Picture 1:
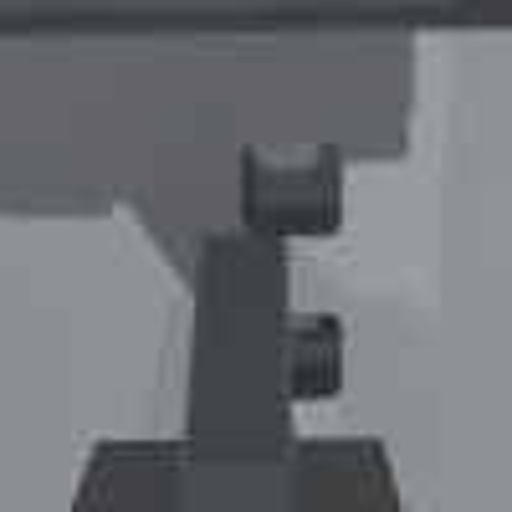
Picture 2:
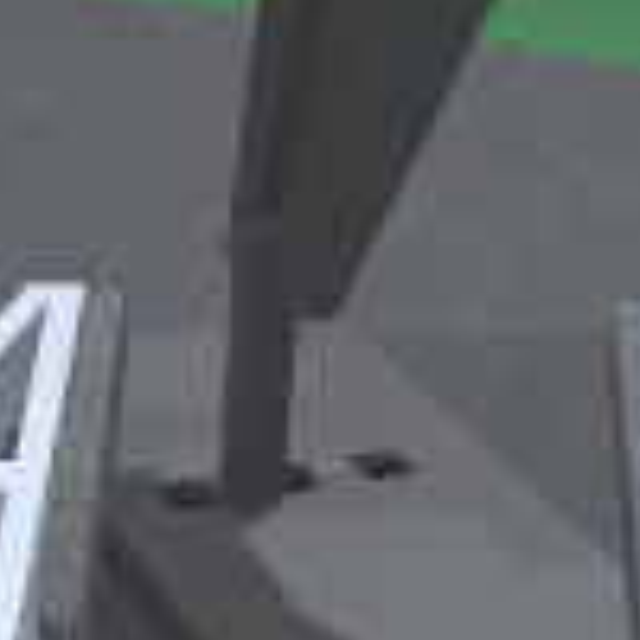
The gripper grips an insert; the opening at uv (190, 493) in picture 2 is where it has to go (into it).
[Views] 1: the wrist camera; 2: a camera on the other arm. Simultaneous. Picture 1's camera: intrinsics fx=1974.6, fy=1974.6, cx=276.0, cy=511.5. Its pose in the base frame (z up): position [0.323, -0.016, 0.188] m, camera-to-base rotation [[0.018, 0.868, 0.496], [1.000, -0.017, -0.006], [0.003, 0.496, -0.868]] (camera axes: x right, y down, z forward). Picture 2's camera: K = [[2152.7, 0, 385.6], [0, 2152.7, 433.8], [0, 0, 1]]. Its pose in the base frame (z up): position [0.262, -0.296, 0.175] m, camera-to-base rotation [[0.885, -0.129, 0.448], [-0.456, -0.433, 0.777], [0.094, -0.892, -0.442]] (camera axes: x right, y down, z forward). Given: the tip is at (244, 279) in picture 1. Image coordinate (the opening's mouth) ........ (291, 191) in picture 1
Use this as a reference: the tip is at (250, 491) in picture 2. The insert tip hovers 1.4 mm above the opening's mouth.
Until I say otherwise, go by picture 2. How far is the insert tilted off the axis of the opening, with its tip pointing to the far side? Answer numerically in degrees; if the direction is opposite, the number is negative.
0.0

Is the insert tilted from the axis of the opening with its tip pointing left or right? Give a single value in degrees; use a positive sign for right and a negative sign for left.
0.0
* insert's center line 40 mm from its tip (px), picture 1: (238, 479)
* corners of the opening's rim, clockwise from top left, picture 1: (241, 145), (340, 143), (340, 236), (243, 238)
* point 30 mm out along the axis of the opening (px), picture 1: (295, 321)
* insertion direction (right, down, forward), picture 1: [0.00, -0.50, 0.87]
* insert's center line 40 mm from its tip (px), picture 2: (267, 261)
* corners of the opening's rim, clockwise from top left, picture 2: (153, 484), (206, 476), (228, 502), (175, 510)
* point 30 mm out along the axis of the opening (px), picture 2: (201, 323)
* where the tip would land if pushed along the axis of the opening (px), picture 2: (249, 499)
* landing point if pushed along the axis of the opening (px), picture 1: (244, 273)
